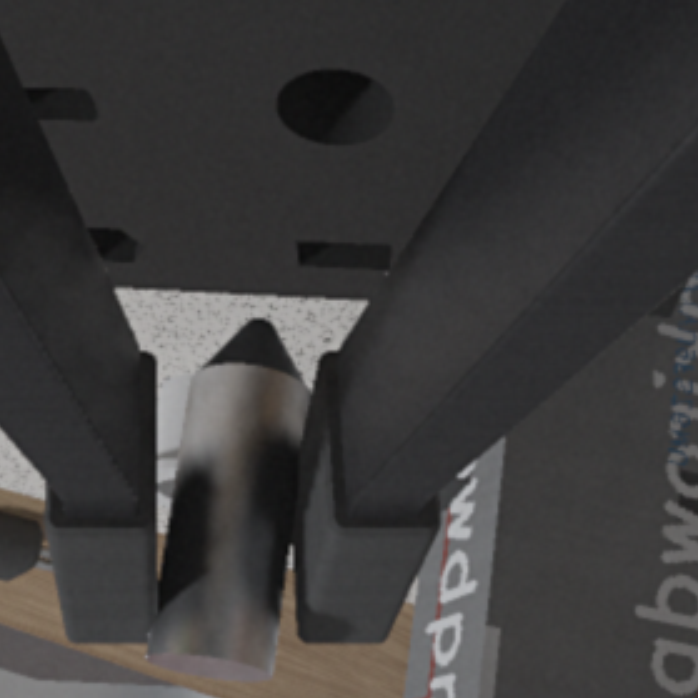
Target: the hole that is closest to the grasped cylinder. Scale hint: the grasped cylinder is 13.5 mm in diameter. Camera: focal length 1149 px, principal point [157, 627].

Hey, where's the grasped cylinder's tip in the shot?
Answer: [260, 323]
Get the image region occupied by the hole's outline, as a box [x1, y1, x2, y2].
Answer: [275, 68, 394, 145]
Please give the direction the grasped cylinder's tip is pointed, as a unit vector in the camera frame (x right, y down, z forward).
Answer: [0.15, -0.97, 0.19]
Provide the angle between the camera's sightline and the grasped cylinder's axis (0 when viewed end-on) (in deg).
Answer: 64
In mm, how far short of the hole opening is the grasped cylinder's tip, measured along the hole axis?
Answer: 29 mm
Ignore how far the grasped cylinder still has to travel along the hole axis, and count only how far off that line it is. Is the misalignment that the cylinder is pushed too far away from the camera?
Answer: No
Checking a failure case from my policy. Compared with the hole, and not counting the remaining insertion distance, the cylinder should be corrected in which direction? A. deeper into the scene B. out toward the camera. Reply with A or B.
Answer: A
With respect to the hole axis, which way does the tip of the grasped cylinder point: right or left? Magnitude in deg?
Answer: 0 degrees
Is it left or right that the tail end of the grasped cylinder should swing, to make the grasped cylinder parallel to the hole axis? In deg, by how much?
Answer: 0 degrees
